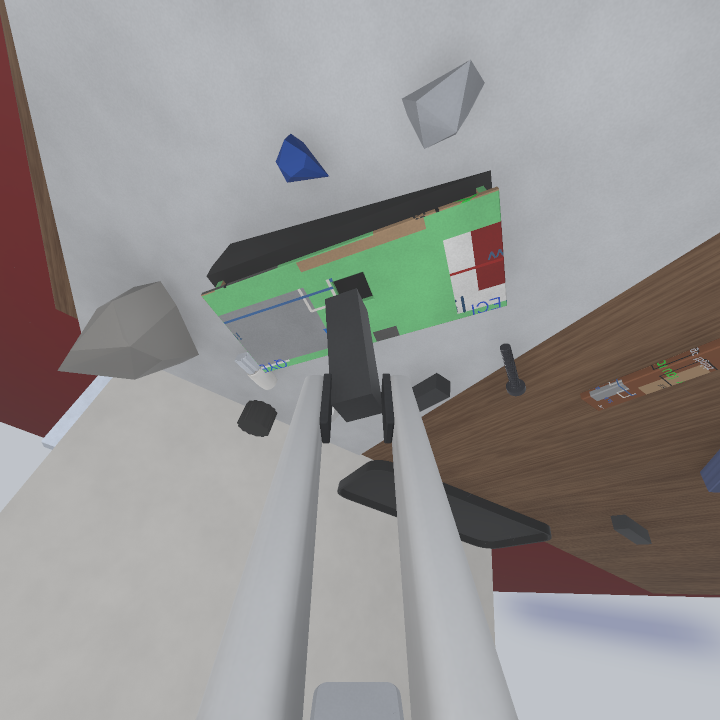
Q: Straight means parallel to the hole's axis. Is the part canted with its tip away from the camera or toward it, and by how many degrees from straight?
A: Tip toward the camera, 7°

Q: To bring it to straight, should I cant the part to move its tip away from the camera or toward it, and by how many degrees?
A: Tip away from the camera, 7°

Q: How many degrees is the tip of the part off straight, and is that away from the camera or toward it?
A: 7°, toward the camera

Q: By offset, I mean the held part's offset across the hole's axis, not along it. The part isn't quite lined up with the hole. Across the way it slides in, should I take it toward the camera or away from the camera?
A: away

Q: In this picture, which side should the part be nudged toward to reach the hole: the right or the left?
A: It should be nudged toward the right.

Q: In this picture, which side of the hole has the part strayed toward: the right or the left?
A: It has strayed toward the left.

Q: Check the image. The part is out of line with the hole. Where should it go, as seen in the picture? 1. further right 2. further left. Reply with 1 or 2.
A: 1

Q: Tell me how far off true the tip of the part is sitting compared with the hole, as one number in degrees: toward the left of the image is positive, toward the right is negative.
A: 5°

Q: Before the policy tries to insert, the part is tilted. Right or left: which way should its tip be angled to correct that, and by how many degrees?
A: Right, 5 degrees

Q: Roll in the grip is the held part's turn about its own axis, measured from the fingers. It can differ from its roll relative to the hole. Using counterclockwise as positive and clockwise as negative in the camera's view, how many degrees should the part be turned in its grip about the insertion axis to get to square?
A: -20°

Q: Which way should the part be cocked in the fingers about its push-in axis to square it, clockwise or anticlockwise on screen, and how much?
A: clockwise, 20°

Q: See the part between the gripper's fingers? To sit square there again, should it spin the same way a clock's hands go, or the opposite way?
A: It should spin the same way as a clock's hands, by 20°.
